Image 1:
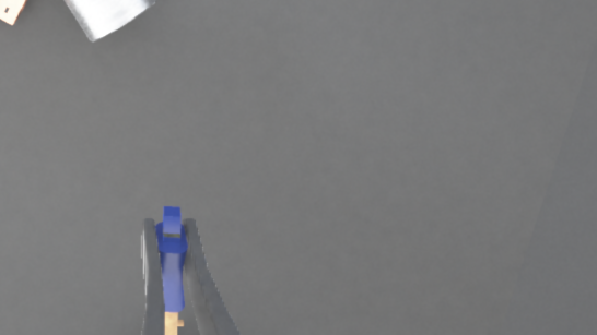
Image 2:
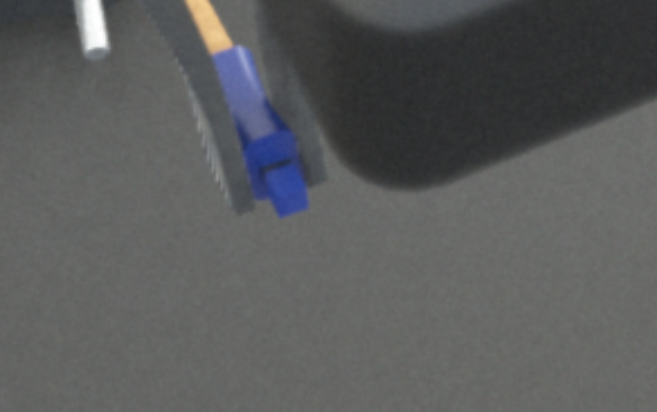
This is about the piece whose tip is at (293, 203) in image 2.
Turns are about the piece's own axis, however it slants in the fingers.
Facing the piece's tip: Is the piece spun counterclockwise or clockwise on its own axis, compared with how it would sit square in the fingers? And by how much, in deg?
4° clockwise
